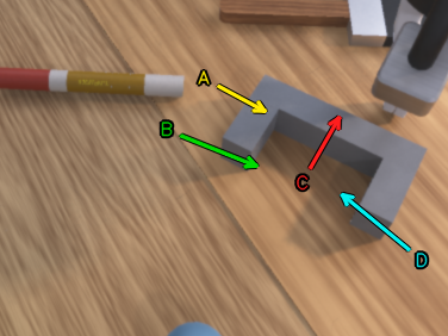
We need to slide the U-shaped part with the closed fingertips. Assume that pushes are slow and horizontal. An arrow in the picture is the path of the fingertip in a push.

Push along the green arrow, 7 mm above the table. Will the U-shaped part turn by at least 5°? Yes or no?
Yes
